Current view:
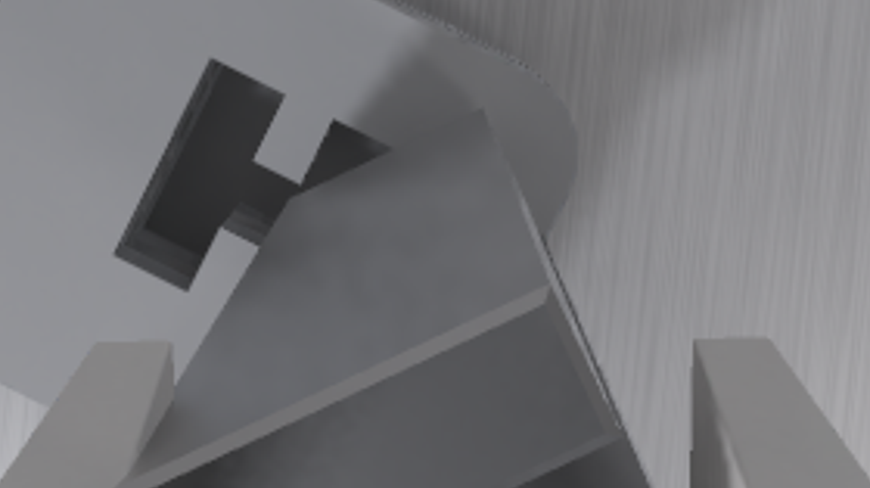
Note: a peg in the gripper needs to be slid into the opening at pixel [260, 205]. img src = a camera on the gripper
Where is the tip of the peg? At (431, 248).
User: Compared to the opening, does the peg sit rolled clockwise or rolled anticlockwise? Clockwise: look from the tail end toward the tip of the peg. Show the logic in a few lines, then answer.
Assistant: Across its tip, its midline runs from (340, 291) to (522, 206)
Matched to the opening, that would run from (386, 338) to (476, 159)
So it's rolled about 38° clockwise
Final answer: clockwise

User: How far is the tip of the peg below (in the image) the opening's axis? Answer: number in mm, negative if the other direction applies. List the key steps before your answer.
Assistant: Tip at (431, 248), opening at (260, 205)
Gap along the axis ≈ 2.1 mm
Pushed straight in, it lands at (431, 246)
Its miss has a component of 40.2 px toward the bottom of the picture
Scale that way ≈ 10.06 px/mm
Offset = 40.2 / 10.06 = 4.0 mm
Final answer: +4.0

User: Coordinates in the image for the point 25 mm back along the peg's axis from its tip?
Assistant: (431, 289)

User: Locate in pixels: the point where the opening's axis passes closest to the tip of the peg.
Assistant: (258, 208)
